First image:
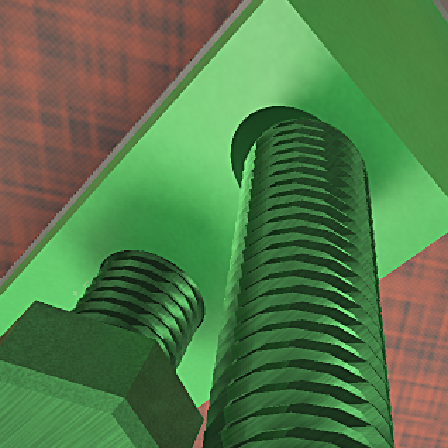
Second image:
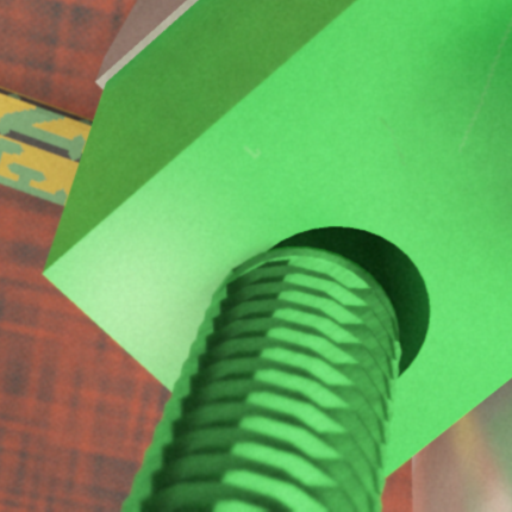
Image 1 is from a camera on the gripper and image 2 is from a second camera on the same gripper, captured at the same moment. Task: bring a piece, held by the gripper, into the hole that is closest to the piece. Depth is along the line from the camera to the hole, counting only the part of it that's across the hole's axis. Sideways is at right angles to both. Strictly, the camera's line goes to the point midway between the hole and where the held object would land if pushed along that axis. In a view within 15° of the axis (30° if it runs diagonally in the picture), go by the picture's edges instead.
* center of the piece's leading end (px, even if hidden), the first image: [307, 178]
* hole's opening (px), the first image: [292, 171]
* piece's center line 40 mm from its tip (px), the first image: [303, 375]
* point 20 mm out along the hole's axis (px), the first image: [253, 255]
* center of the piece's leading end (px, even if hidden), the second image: [305, 328]
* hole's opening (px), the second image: [332, 317]
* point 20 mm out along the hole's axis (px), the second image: [356, 464]
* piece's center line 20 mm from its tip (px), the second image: [261, 490]
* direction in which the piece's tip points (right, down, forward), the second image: [0.13, -0.32, 0.94]
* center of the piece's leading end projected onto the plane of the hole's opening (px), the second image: [304, 318]
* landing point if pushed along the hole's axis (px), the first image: [310, 172]
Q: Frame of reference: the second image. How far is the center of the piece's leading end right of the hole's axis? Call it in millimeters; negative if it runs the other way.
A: -2
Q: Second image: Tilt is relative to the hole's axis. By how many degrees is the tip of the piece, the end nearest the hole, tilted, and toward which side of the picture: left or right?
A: 11.7° to the right
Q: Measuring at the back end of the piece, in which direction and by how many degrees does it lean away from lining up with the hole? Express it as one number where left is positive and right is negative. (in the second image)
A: +11.7°
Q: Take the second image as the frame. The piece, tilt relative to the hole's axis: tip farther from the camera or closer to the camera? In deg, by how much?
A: closer, 0.6°
